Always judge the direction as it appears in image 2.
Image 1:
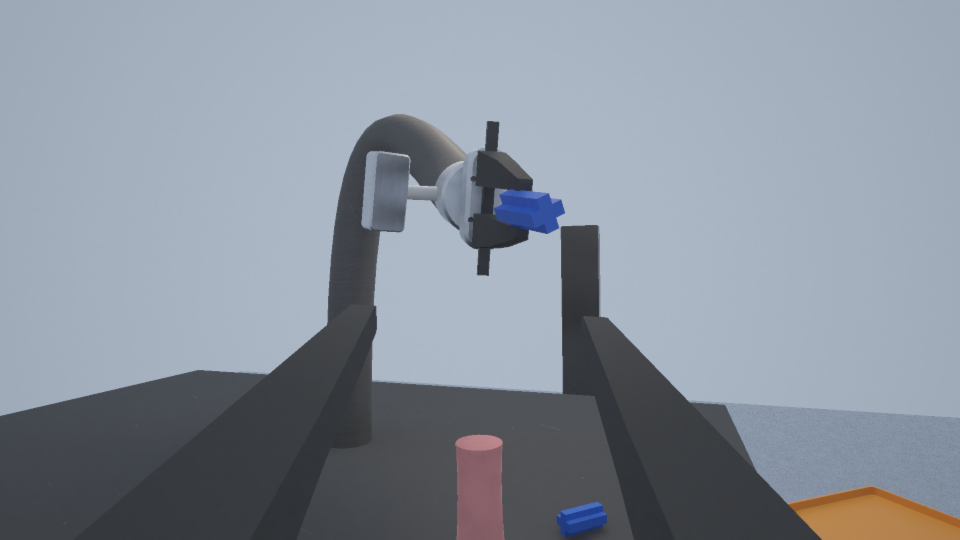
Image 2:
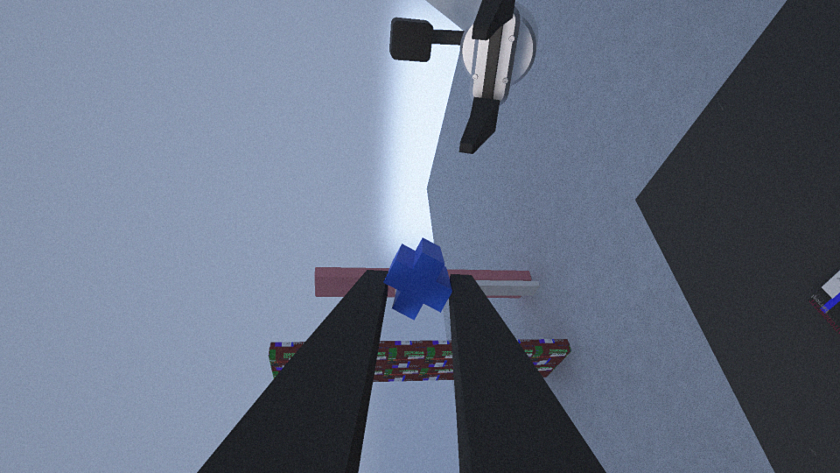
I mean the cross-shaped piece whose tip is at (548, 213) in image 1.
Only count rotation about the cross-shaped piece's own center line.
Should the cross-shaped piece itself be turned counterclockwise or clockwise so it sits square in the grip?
counterclockwise
